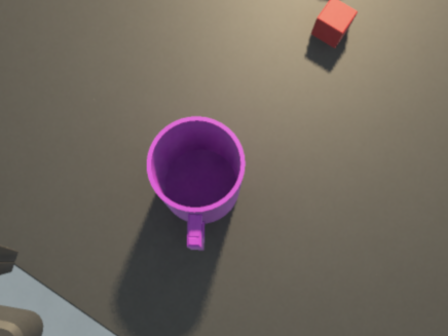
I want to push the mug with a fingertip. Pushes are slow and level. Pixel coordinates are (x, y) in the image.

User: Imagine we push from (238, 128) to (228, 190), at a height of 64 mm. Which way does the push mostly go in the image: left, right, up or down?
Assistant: down

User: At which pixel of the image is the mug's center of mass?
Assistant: (198, 182)

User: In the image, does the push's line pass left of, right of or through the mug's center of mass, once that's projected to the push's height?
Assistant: Right of it

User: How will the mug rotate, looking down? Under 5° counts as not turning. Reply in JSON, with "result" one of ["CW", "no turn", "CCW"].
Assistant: {"result": "CW"}
